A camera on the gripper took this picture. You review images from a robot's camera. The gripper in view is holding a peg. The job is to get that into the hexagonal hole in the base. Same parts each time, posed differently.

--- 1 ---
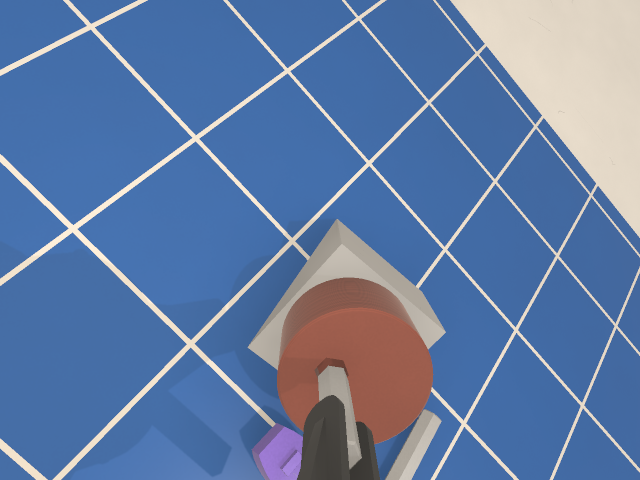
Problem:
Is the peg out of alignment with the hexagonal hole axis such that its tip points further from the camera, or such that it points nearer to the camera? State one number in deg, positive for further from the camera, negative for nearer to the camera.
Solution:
0
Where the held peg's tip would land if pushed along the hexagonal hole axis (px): (332, 372)

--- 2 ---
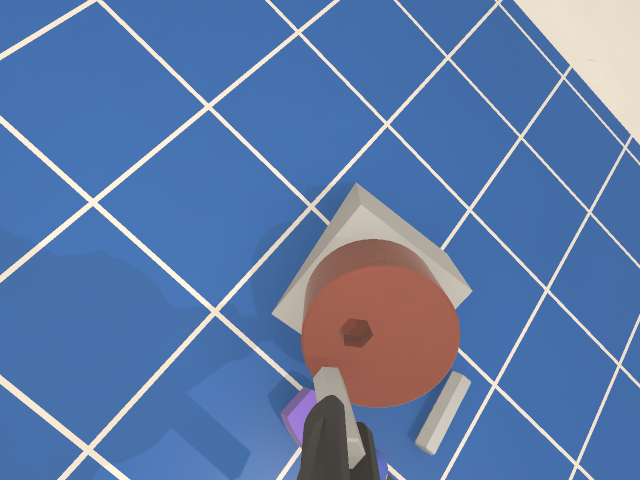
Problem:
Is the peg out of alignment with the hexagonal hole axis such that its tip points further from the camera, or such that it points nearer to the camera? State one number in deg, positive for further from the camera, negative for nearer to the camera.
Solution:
+3
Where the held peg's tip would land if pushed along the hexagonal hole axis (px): (327, 368)

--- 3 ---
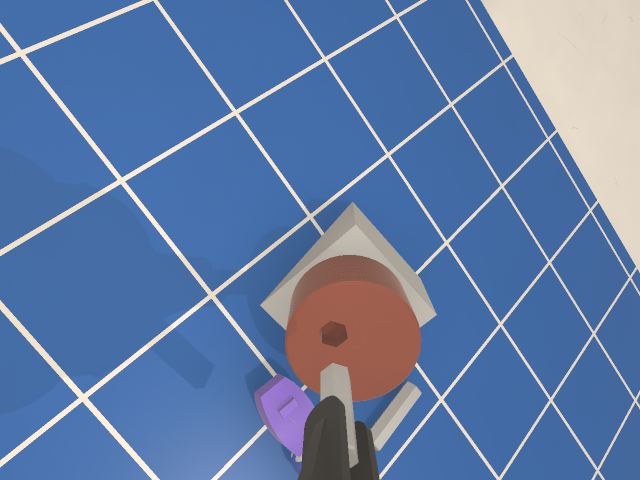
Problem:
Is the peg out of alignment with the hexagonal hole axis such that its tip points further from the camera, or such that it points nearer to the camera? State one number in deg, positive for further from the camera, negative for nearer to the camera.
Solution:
0
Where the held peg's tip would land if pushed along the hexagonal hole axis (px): (333, 334)

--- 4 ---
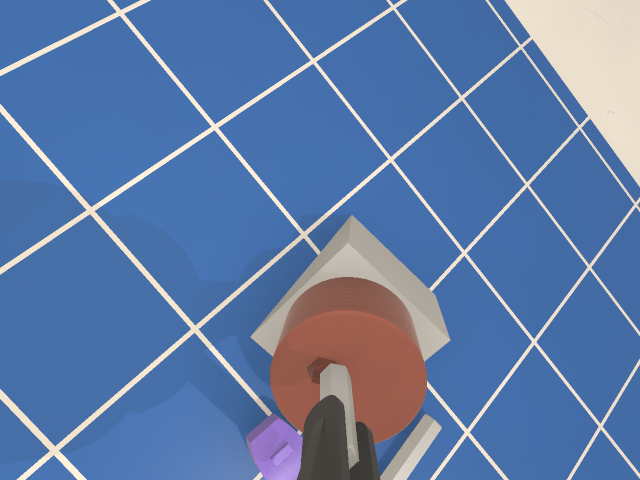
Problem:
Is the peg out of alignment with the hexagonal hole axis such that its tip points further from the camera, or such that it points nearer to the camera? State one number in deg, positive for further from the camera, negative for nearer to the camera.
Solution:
0
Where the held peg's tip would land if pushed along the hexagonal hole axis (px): (335, 369)

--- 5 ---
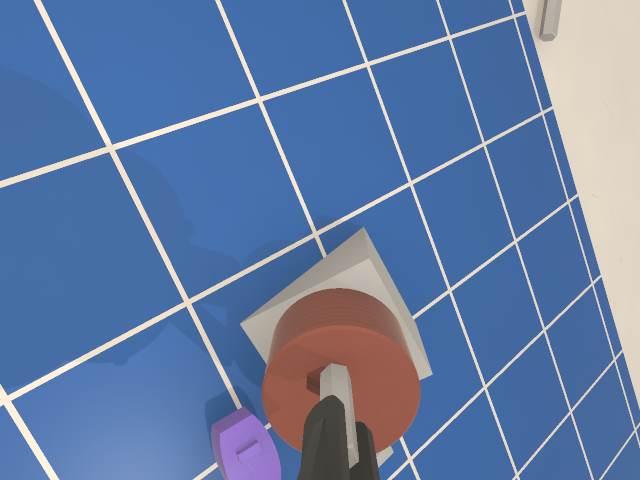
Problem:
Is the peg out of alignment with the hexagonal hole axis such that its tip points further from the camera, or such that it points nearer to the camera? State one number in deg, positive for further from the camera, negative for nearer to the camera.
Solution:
0
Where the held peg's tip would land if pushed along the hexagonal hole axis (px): (335, 374)

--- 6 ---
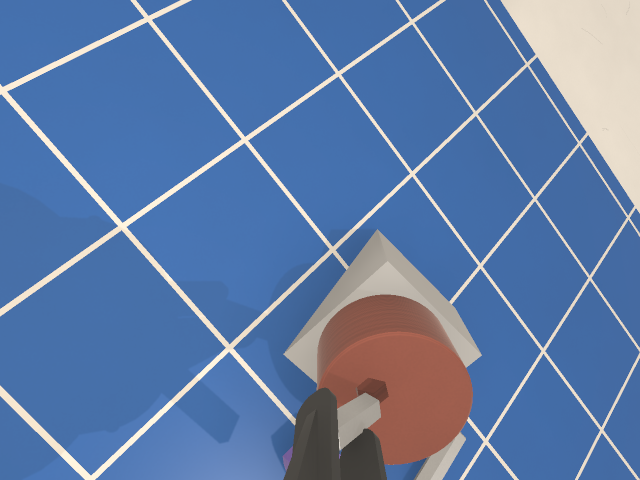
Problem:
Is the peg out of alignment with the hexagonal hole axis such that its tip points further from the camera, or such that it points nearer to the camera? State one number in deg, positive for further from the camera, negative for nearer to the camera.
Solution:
+28
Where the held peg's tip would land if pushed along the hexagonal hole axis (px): (366, 397)

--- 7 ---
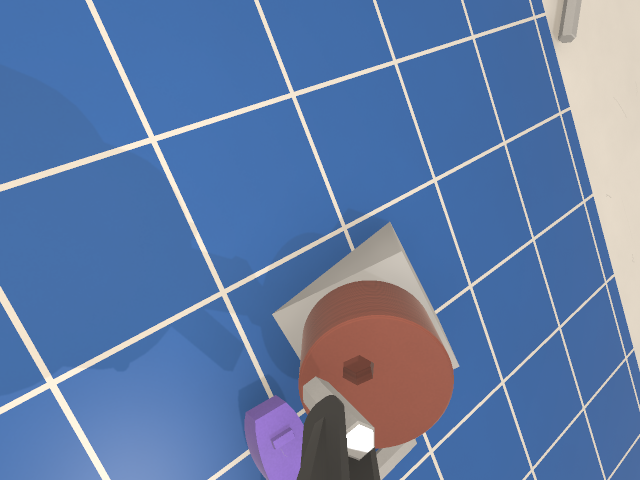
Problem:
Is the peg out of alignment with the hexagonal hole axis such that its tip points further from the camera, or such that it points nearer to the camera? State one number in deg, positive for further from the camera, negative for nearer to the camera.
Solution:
+14
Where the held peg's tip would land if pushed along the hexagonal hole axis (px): (315, 380)
